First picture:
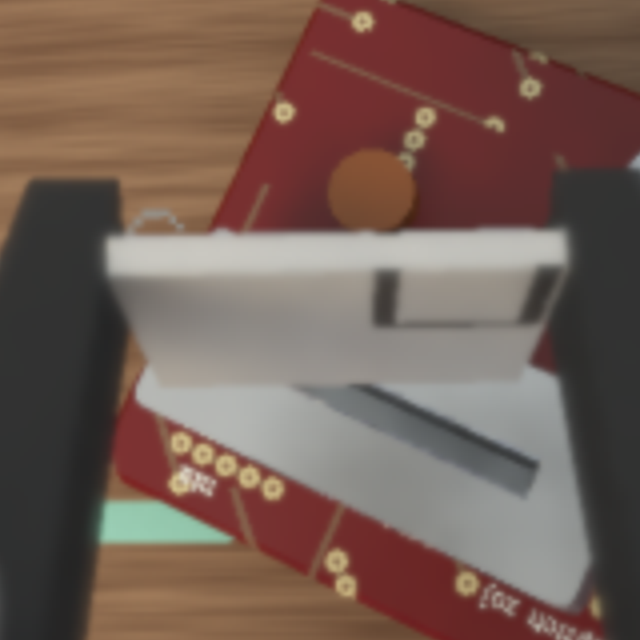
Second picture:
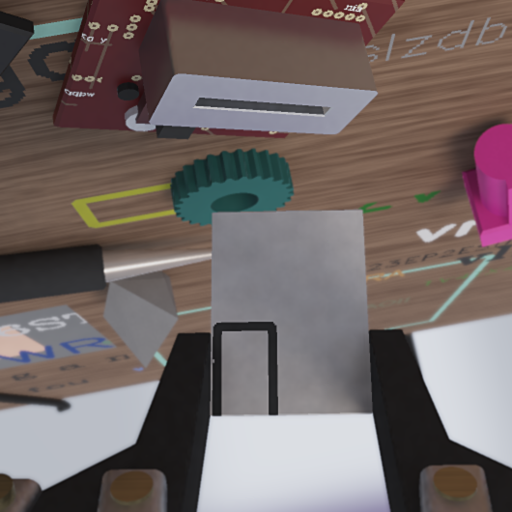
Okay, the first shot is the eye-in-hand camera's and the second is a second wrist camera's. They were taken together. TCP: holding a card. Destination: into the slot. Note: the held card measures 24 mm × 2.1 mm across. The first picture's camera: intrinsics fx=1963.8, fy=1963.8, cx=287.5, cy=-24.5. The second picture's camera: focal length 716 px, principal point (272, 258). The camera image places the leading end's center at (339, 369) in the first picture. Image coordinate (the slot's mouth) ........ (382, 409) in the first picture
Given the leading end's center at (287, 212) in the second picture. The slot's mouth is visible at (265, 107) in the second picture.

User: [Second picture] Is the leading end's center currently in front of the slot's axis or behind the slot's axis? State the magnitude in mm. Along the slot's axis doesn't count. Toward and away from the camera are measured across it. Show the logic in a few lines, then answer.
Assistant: Leading end at (287, 212), slot at (265, 107)
Gap along the axis ≈ 19.3 mm
Pushed straight in, it lands at (265, 107)
Its miss has a component of 0.1 px toward the viewer
Scale that way ≈ 2.93 px/mm
Offset = 0.1 / 2.93 = 0.0 mm
Answer: 0.0 mm

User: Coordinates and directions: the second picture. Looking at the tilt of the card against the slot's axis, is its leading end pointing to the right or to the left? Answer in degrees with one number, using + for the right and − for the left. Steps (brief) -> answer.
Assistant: Leading end at (287, 212)
30 mm back along its center line: (291, 402)
If it were straight, that would be at (325, 397)
The difference has a component of 34.9 px to the left
At about 6.7 px/mm, that's 34.9 / 6.7 = 5.2 mm
Its rear end leans asin(5.2 / 30) = 10° that way, so its leading end points to the right
Answer: +10

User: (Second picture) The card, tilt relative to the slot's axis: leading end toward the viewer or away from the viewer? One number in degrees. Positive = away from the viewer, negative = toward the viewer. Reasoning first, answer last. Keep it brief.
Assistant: If it were straight, the card would be seen about 69° from end-on
It's seen about 71° from end-on
Its rear end leans 71 - 69 = 2° away from the viewer, so its leading end points toward the viewer
Answer: -2

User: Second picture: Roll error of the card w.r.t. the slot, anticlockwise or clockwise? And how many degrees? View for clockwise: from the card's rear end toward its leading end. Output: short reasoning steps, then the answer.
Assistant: Across its leading end, its midline runs from (212, 214) to (361, 210)
Matched to the slot, that would run from (217, 202) to (351, 221)
So it's rolled about 27° anticlockwise
Answer: 27° anticlockwise
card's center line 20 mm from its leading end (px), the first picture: (337, 303)
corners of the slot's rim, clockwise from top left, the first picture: (249, 327), (538, 461), (524, 495), (234, 359)
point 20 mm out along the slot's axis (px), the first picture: (336, 367)
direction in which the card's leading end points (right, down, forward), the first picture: [0.03, 0.38, 0.93]
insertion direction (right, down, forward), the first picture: [0.20, 0.34, 0.92]
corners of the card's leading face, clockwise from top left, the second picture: (212, 211), (362, 208), (361, 213), (213, 216)
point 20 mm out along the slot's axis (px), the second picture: (288, 216)
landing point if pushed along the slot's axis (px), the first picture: (383, 409)

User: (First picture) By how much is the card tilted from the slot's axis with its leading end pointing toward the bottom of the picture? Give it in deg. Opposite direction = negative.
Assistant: +2

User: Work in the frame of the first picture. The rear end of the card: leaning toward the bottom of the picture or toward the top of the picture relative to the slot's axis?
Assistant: up
